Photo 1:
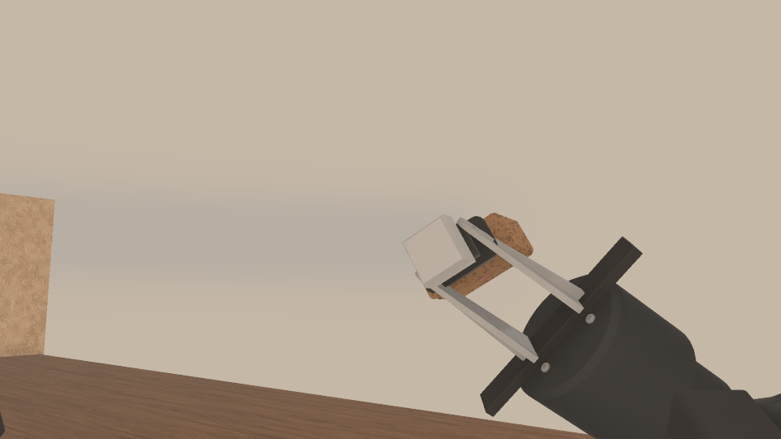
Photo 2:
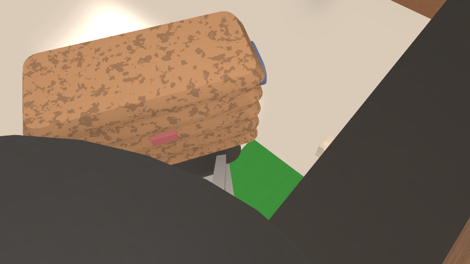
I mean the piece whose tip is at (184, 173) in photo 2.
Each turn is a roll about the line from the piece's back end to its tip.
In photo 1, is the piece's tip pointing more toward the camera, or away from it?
toward

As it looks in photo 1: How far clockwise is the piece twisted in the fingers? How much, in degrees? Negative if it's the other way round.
18

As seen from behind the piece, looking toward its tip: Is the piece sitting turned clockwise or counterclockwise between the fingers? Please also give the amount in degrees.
counterclockwise, 18 degrees

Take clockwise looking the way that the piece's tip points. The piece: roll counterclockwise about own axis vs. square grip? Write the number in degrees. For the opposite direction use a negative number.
18

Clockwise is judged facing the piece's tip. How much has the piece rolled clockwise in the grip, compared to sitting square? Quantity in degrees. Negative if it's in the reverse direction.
18
